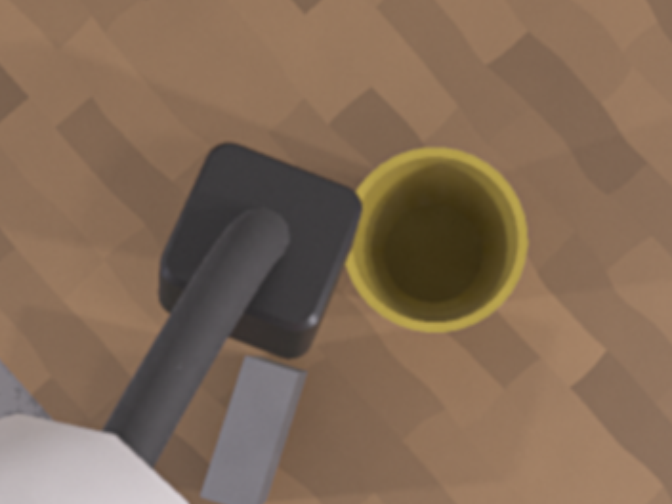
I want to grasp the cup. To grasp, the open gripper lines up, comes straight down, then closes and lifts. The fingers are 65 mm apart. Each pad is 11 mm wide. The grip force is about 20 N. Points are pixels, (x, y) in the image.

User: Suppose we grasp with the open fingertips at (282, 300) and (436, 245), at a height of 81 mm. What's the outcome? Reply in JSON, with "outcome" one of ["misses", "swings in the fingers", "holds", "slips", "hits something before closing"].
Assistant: {"outcome": "holds"}
